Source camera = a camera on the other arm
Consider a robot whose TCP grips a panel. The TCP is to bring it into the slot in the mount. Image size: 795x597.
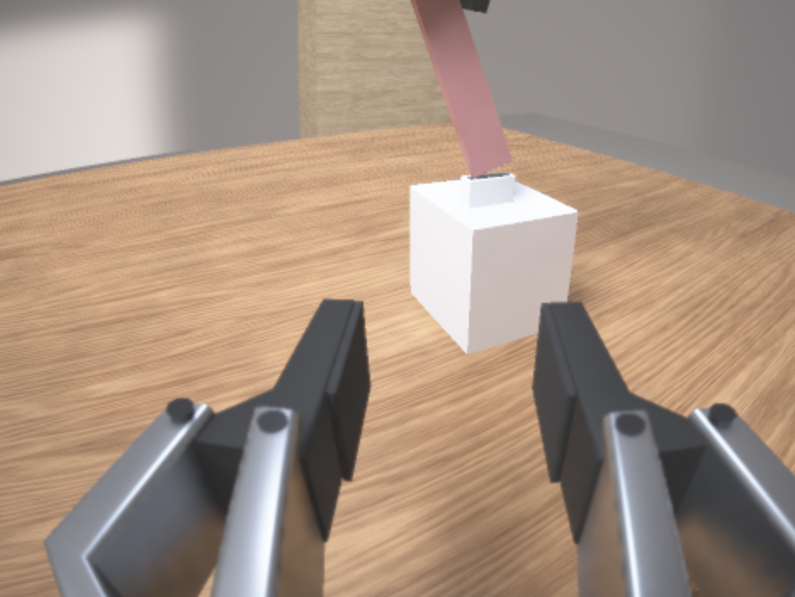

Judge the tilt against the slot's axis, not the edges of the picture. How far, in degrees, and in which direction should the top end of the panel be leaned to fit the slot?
20.6° to the right

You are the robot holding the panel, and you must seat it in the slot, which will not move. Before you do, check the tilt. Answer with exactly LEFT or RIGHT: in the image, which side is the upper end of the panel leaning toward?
LEFT

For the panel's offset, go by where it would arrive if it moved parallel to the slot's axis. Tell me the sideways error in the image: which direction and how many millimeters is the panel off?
Right, 1.4 mm
